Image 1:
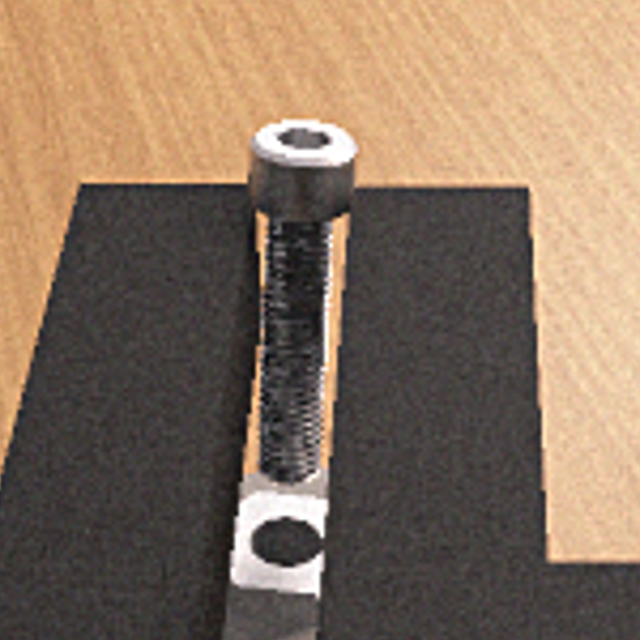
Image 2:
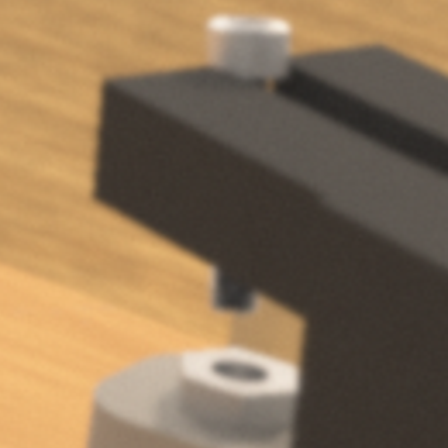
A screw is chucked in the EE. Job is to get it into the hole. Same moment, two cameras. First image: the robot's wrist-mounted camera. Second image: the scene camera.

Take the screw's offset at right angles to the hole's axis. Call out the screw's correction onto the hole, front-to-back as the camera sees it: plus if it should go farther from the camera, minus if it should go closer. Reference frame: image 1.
-2.3 mm
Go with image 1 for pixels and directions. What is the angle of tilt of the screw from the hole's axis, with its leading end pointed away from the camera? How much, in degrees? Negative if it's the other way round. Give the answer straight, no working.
-10
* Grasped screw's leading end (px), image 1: [288, 470]
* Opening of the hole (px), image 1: [286, 541]
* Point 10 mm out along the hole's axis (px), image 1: [288, 443]
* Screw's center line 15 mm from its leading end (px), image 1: [296, 296]
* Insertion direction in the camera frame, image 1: [-0.08, 0.88, 0.46]
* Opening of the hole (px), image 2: [240, 371]
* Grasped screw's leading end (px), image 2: [233, 309]
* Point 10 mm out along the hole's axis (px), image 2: [256, 272]
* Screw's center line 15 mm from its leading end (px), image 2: [242, 153]
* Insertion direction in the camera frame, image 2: [-0.15, 0.95, 0.28]
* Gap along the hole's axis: 5.4 mm
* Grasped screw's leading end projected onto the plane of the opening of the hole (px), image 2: [225, 362]
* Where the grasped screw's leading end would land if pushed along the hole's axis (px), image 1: [287, 521]
